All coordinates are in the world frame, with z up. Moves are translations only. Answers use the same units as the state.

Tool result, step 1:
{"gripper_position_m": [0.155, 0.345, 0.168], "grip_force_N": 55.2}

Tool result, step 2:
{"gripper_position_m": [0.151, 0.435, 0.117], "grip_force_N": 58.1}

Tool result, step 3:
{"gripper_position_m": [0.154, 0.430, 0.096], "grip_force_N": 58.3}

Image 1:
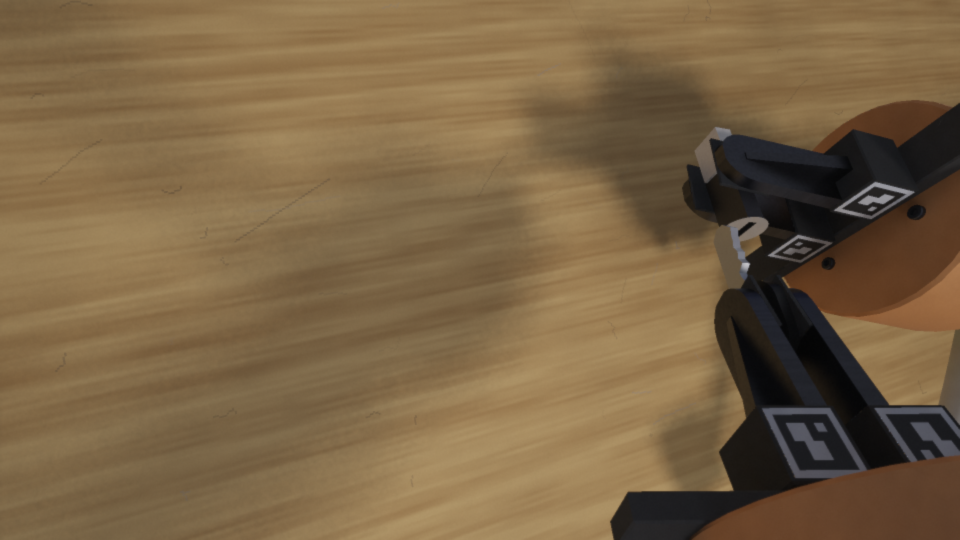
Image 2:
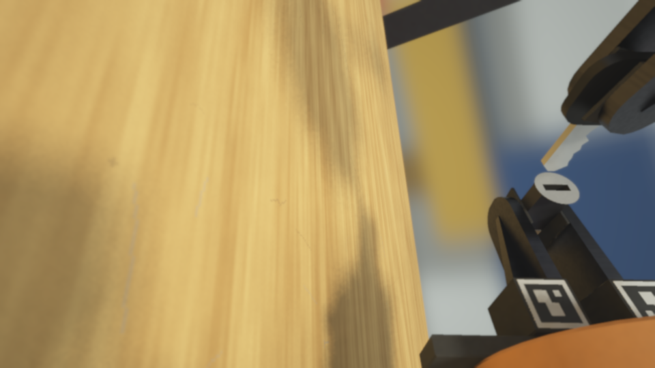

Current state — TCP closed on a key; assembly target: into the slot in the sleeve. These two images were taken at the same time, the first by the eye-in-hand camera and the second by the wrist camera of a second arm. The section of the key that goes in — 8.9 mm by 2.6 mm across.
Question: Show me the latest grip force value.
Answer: 58.3 N
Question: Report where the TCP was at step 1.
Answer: [0.155, 0.345, 0.168]
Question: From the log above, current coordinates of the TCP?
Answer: [0.154, 0.430, 0.096]
